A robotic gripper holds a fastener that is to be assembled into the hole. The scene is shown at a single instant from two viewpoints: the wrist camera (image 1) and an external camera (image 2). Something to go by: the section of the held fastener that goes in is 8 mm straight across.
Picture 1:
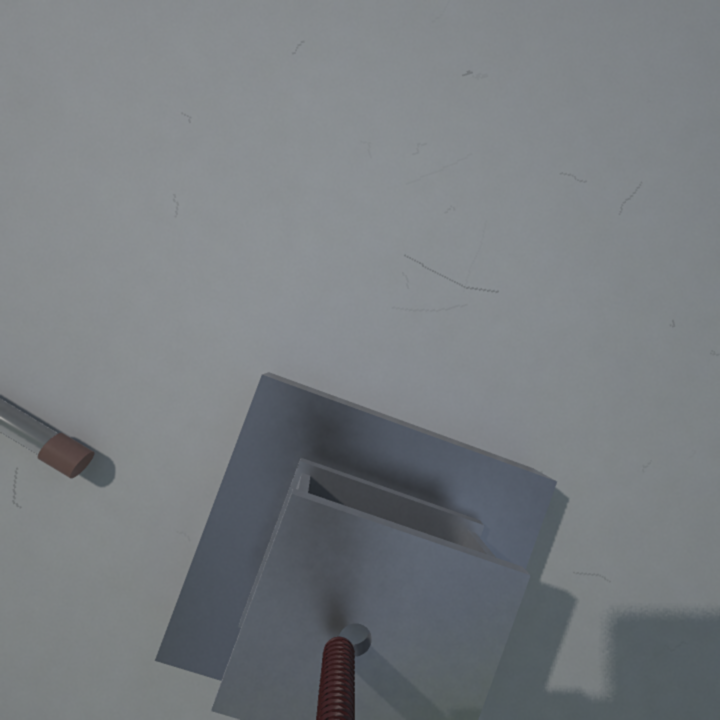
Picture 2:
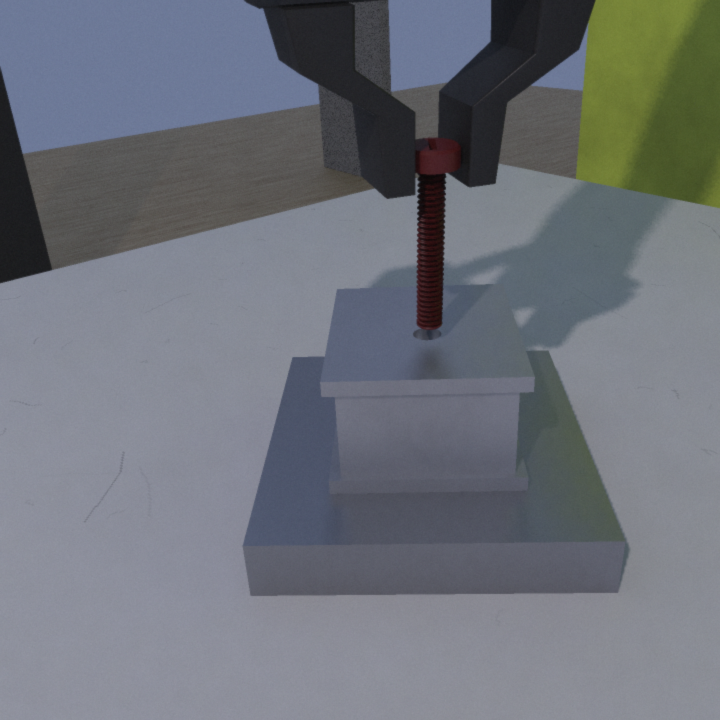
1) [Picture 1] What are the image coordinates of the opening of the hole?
[355, 640]

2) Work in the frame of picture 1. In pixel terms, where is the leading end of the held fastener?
[338, 651]

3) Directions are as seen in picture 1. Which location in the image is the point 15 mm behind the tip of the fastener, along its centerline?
[336, 699]

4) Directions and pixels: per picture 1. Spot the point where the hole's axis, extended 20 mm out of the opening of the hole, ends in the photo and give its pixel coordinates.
[361, 702]

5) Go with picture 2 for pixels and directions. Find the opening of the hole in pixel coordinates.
[427, 333]

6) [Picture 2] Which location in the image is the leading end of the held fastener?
[429, 324]

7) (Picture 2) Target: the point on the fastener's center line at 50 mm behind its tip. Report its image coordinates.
[432, 159]

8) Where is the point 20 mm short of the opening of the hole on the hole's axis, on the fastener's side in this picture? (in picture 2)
[426, 273]

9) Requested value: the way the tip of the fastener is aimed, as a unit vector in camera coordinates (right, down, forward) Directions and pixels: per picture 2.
[0.03, 0.86, 0.51]

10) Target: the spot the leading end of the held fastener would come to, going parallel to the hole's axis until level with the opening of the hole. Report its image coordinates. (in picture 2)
[429, 340]

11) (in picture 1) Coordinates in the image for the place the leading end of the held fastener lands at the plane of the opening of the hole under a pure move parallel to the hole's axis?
[338, 637]

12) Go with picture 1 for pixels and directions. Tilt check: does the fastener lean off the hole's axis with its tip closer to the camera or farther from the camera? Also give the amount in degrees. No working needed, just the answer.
farther, 0.3°

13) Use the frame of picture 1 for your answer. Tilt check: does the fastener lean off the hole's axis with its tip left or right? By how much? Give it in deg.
right, 3.6°

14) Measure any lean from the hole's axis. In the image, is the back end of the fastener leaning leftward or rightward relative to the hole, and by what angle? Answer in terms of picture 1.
Leftward, 3.6°

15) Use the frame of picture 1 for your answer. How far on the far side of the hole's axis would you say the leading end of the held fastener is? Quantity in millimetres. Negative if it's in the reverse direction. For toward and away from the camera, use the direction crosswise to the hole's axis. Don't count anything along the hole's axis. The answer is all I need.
-1.3

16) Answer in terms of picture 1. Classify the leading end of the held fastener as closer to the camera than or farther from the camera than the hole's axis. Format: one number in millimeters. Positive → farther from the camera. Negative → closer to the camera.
-1.3
